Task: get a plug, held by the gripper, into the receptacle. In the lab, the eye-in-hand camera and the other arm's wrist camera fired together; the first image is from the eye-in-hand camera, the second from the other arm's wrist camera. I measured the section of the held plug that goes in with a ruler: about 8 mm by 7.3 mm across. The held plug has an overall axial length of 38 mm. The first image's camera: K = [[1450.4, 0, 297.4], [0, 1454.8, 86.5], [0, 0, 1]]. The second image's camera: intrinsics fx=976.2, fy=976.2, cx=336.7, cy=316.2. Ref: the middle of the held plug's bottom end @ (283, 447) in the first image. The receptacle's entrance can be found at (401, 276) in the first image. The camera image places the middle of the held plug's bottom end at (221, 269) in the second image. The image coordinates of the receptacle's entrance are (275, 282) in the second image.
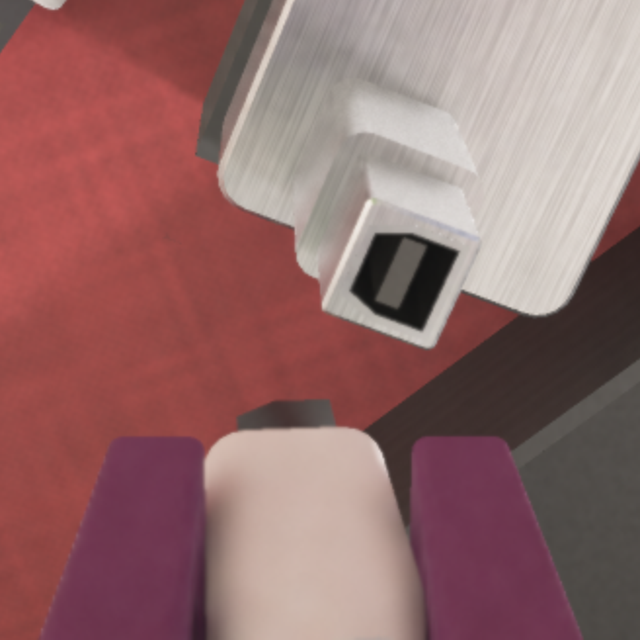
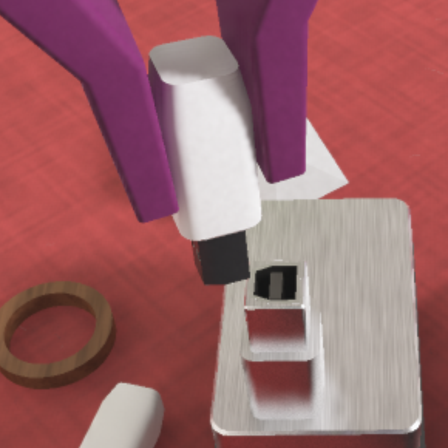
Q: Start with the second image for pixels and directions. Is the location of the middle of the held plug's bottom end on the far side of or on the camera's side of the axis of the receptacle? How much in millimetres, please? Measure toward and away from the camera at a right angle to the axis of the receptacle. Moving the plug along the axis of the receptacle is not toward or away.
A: Camera's side, 10 mm

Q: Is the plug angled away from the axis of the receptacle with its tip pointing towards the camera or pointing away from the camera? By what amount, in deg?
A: Towards, 6 degrees

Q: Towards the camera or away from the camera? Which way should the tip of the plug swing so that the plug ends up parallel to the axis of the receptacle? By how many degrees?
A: Away, 6 degrees

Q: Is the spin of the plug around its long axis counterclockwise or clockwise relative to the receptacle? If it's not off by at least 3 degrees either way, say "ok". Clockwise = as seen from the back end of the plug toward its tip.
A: Counterclockwise

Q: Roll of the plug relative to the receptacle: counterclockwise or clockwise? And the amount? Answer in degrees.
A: Counterclockwise, 22 degrees
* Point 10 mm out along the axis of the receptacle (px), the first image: (412, 325)
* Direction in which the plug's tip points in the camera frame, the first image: [-0.07, -0.17, 0.98]
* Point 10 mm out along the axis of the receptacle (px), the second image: (271, 244)
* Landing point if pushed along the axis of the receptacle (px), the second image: (232, 331)
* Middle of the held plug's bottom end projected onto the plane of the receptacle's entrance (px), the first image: (281, 357)
